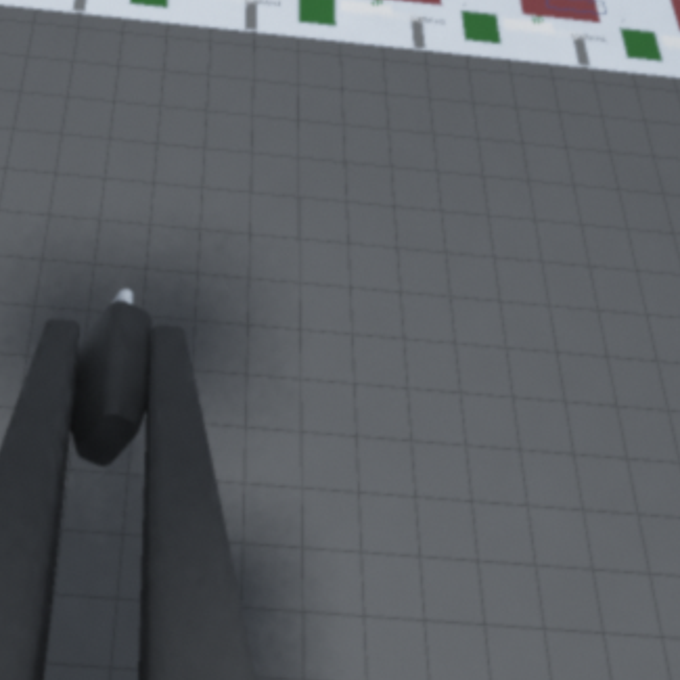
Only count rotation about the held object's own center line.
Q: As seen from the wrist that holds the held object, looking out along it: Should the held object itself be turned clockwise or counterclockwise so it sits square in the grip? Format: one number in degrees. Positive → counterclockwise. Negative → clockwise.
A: 28.9
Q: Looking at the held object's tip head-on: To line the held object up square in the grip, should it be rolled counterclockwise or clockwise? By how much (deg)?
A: Clockwise, 28.9 degrees
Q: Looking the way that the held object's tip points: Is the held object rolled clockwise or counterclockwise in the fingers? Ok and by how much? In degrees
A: Clockwise, 28.9 degrees
